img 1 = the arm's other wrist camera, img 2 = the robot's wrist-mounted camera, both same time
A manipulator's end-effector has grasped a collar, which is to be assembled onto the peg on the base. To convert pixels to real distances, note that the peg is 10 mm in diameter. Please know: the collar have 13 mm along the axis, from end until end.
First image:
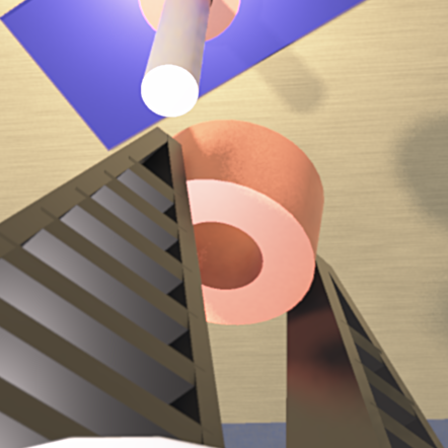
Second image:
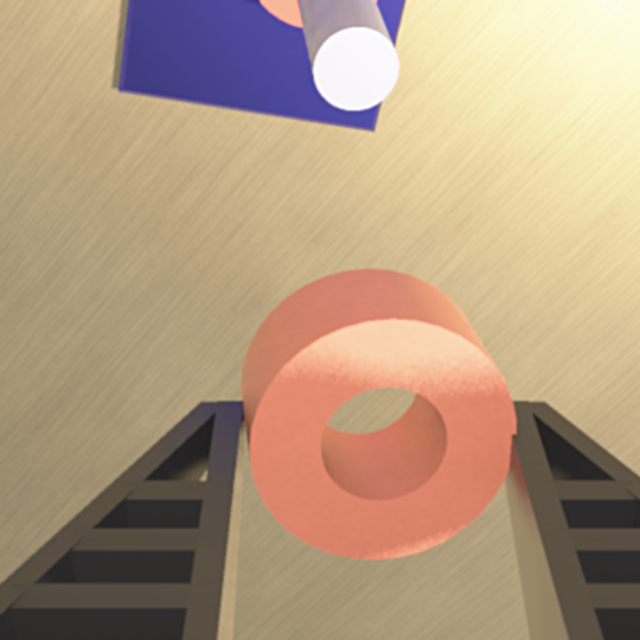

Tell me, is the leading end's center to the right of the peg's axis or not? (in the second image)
No
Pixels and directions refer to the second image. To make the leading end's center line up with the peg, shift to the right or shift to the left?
Right
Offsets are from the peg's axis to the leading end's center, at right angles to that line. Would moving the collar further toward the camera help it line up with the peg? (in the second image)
Yes
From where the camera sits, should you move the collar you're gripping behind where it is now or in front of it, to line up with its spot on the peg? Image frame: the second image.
In front
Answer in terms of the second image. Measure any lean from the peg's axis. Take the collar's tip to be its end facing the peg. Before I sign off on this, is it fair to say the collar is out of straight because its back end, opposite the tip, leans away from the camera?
No
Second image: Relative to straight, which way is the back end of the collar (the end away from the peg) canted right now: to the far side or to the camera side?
Camera side
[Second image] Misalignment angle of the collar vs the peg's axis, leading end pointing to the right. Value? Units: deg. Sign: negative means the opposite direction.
-4.2
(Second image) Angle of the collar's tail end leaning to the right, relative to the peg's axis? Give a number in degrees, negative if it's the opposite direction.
+4.2
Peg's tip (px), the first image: (169, 91)
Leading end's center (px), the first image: (236, 192)
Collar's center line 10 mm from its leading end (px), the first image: (222, 242)
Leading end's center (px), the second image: (362, 382)
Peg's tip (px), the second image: (356, 69)
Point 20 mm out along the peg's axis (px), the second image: (377, 138)
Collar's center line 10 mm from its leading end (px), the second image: (379, 430)
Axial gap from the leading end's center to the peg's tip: 43.9 mm
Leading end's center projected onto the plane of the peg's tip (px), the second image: (320, 180)
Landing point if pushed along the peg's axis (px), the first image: (242, 55)
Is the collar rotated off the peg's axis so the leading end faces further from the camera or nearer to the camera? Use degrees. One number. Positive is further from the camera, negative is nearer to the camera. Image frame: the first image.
-6.7
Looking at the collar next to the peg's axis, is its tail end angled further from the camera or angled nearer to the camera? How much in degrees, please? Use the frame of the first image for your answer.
Further, 6.7°
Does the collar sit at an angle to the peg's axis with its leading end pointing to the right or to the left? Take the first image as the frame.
Right
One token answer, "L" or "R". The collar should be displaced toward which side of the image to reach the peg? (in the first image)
L
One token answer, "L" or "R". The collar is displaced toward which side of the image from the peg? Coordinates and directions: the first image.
R
